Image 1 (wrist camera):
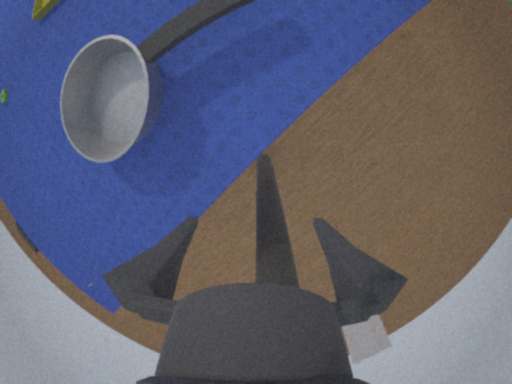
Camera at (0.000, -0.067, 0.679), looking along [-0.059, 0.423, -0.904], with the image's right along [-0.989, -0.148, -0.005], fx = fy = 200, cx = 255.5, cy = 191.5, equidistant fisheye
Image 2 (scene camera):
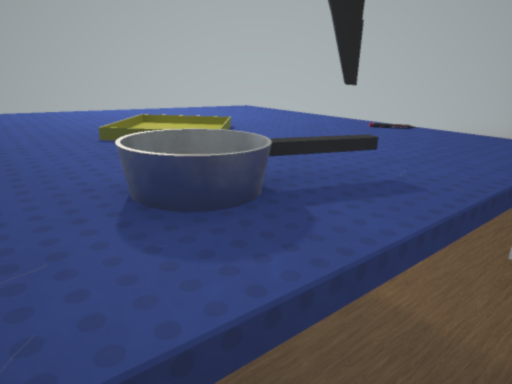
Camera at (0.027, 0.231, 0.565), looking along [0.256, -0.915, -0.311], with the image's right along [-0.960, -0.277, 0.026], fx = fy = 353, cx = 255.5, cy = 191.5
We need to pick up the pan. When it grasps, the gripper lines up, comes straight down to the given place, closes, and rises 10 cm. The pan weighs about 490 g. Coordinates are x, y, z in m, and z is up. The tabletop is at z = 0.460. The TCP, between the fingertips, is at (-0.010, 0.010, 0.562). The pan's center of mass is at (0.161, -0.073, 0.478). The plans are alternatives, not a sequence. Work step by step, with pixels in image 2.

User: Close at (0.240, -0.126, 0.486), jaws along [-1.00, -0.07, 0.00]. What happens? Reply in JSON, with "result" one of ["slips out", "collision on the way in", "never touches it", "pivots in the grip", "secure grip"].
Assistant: Open fingertips: (129, 143) and (196, 148)
Their height above the table: 0.026 m
Way in: a finger hits the pan at (197, 129).
Answer: {"result": "collision on the way in"}

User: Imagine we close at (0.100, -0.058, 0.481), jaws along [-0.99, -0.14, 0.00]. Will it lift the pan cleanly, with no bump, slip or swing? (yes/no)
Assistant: Open fingertips: (218, 174) and (312, 180)
Their height above the table: 0.021 m
Way in: clear.
The fingers overlap it by 0.027 m from their tips.
Width at the pads: 0.010 m
Once gripped, the pads press on it about 20° from head-on.
Weight: about 490 g
Center of mass: (207, 170), 0.059 m horizontally from the middle of where it's gripped
That's more twist than the pads can resist.
Answer: no
